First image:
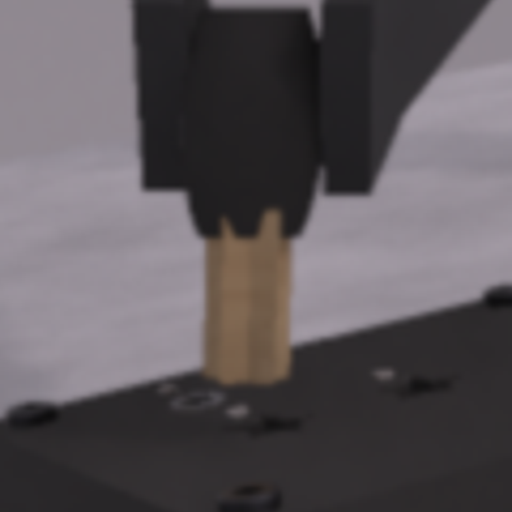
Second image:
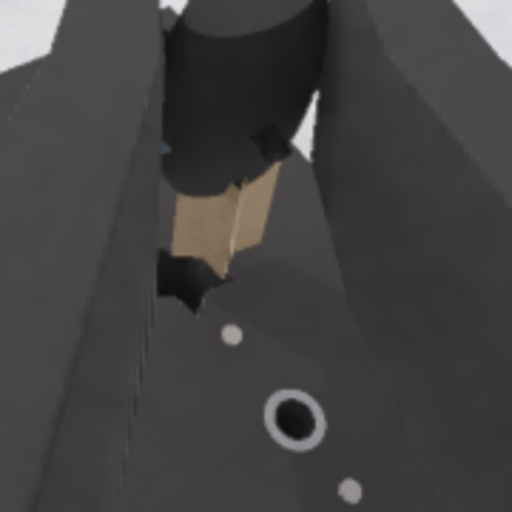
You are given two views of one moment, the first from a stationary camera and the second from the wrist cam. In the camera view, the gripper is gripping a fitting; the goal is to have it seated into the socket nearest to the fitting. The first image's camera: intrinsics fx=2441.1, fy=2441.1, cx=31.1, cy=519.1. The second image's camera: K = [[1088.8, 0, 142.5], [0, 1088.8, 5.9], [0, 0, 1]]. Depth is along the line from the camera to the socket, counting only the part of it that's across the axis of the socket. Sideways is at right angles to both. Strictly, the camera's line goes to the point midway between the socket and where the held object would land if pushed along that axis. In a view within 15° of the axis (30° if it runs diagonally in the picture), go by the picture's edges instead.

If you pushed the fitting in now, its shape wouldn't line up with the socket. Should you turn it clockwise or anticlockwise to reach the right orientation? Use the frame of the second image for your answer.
Turn it anticlockwise.

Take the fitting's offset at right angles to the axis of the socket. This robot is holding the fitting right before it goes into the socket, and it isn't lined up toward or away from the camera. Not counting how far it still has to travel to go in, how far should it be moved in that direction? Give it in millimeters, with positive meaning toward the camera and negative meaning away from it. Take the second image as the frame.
+1.8 mm

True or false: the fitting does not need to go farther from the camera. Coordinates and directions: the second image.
True

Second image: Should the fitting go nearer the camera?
Yes

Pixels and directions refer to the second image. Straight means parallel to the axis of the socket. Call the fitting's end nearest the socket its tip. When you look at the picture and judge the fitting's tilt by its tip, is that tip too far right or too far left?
The tip is too far right.

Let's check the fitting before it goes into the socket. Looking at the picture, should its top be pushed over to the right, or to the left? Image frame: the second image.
Right

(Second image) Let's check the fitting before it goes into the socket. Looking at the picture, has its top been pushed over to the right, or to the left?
Left

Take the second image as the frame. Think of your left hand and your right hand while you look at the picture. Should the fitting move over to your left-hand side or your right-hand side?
It should move over to the left-hand side.

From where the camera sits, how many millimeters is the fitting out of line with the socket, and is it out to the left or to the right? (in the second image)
1.2 mm, to the right

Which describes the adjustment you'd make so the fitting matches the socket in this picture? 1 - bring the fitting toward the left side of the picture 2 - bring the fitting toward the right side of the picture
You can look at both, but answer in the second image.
1

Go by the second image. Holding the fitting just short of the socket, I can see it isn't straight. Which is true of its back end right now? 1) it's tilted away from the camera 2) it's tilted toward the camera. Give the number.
2

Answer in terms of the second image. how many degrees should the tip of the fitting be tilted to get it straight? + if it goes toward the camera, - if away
+9°
